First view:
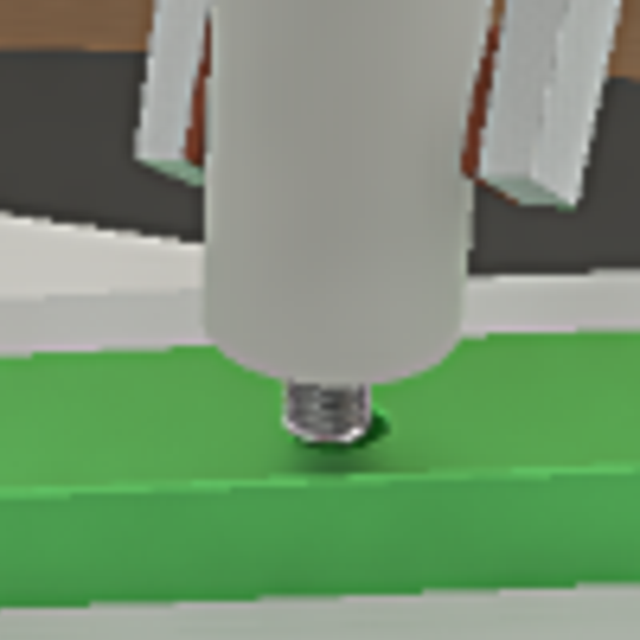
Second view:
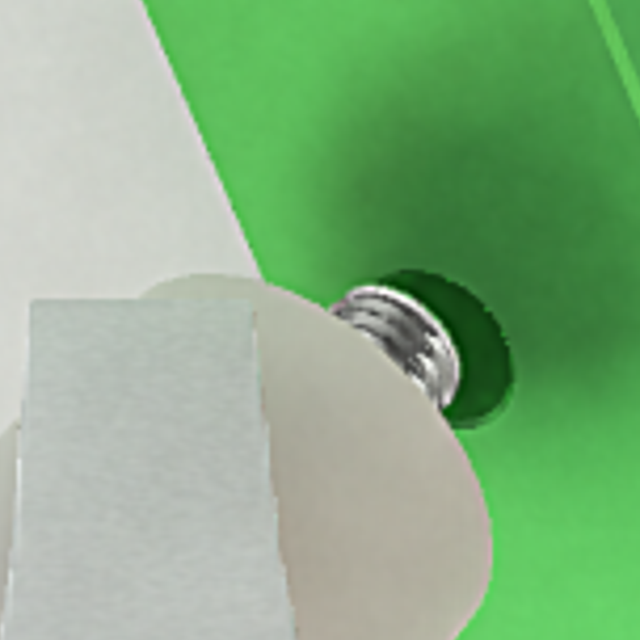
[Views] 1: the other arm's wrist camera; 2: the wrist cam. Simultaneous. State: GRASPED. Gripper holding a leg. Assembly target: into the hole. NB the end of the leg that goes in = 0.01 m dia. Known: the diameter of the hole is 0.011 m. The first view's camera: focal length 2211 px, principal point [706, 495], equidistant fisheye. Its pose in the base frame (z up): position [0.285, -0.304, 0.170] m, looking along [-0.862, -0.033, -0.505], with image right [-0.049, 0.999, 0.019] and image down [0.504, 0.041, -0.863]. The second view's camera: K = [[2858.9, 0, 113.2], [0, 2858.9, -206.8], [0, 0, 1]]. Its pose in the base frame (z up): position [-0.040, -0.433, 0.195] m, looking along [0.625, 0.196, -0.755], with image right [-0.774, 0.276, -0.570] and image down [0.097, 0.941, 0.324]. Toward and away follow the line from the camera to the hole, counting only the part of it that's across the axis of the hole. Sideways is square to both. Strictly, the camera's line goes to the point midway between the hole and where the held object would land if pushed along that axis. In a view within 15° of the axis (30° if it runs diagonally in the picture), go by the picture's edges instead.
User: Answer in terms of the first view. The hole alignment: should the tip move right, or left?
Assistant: right

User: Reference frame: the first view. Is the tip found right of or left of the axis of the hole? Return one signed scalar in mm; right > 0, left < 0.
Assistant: -1.5

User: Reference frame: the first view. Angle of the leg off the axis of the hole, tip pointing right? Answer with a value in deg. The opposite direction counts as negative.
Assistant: -6

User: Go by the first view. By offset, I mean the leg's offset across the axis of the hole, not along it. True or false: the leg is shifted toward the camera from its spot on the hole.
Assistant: True

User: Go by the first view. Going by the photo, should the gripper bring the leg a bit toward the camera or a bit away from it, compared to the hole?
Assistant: A bit away from the camera, 1.4 mm.

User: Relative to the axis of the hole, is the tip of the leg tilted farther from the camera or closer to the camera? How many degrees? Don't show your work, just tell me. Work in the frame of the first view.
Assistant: farther, 5°

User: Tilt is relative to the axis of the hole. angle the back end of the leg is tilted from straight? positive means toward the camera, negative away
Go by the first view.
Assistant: +5°
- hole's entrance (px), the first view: [339, 425]
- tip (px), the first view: [326, 421]
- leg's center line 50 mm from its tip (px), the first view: [351, 11]
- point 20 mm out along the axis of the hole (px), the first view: [329, 265]
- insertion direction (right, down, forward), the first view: [-0.02, 0.86, 0.51]
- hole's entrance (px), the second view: [435, 350]
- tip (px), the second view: [399, 343]
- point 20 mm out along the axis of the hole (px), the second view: [278, 502]
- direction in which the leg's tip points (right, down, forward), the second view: [0.57, -0.44, 0.69]
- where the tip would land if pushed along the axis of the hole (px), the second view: [409, 334]
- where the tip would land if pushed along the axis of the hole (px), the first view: [326, 432]

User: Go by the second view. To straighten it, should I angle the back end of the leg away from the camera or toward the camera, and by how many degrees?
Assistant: Toward the camera, 7 degrees

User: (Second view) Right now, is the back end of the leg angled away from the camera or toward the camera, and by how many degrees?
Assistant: Away from the camera, 7 degrees
